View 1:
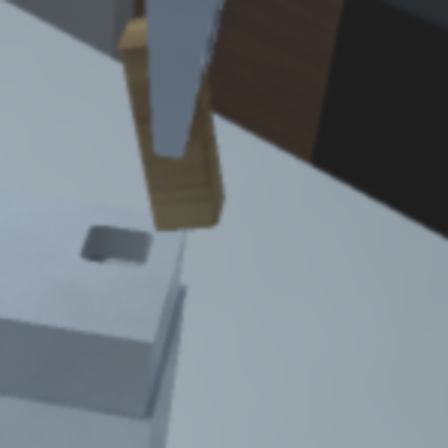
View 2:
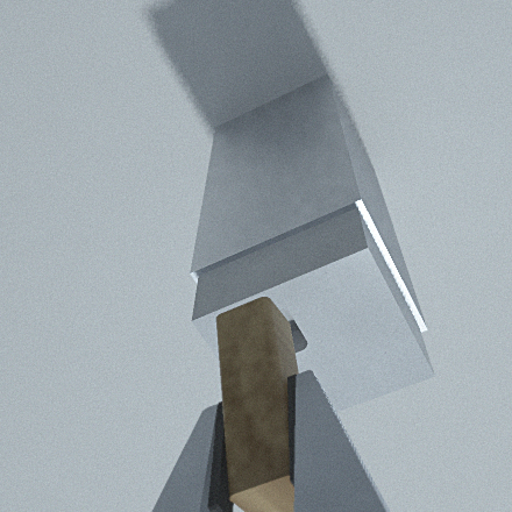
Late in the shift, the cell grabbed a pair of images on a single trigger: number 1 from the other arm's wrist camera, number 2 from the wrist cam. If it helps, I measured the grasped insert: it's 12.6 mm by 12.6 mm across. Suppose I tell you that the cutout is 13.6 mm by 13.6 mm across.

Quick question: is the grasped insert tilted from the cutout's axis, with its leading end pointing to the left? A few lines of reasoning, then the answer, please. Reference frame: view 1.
Leading end at [190, 212]
10 mm back along its center line: [182, 167]
If it were straight, that would be at [196, 167]
The difference has a component of 13.8 px to the left
At about 5.27 px/mm, that's 13.8 / 5.27 = 2.6 mm
Its rear end leans asin(2.6 / 10) = 15° that way, so its leading end points to the right
Final answer: No
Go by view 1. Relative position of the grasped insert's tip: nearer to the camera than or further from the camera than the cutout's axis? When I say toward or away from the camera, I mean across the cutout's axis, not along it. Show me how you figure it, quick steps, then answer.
View 1: leading end at [190, 212], cutout at [117, 246]
View 2: leading end at [253, 321], cutout at [272, 337]
Let g be the gap along the axis, d the offset away from view 1's camera, and s the offset to the right in view 1
s ≈ 13.8 mm
In view 1 it looks 7.4 mm out along the axis: 0.83 g + 0.55 d - 0.02 s = 7.4
In view 2 it looks -3.9 mm across the axis (right is positive): -0.85 d - 0.53 s = -3.9
Solving: g = 11.9 mm, d = -4.0 mm
Final answer: Nearer
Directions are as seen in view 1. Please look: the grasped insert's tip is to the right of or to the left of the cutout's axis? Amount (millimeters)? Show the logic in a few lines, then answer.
Leading end at [190, 212], cutout at [117, 246]
Gap along the axis ≈ 11.8 mm
Pushed straight in, it lands at [183, 263]
Its miss has a component of 67.9 px to the right
Scale that way ≈ 4.92 px/mm
Offset = 67.9 / 4.92 = 13.8 mm
Final answer: 13.8 mm right
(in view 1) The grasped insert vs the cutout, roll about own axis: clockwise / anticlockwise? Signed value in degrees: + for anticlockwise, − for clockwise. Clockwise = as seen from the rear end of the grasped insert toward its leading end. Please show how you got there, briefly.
Across its leading end, its midline runs from [158, 215] to [222, 210]
Matched to the cutout, that would run from [158, 215] to [222, 210]
So it's rolled about 0°
Final answer: 0
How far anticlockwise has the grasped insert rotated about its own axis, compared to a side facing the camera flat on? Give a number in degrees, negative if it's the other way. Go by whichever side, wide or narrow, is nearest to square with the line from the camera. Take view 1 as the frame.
-13
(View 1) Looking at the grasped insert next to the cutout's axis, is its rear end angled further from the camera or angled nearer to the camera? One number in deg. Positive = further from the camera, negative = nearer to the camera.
2
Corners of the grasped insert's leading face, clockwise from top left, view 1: [163, 199], [226, 193], [217, 227], [153, 232]
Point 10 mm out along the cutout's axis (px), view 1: [120, 203]
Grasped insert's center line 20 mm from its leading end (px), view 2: [264, 407]
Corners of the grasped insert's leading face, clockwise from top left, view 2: [212, 316], [267, 294], [292, 326], [240, 347]
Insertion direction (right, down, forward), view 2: [0.01, -0.43, 0.90]
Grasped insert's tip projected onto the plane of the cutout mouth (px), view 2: [254, 288]
